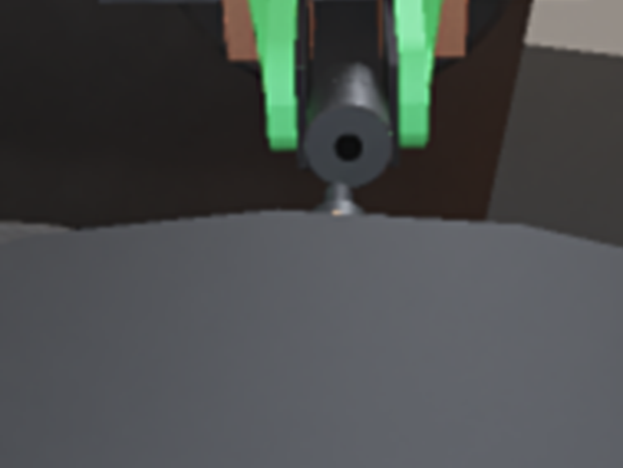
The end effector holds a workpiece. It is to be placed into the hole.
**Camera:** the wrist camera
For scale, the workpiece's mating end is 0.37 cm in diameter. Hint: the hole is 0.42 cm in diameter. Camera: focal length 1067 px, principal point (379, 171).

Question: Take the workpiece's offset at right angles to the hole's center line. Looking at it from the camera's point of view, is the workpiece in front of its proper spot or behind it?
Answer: behind

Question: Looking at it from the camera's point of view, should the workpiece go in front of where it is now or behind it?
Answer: front

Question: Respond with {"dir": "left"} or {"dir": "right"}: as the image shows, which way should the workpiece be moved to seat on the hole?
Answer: {"dir": "right"}

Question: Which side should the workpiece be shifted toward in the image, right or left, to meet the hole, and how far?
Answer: Right, 1.5 mm

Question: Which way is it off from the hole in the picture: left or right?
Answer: Left
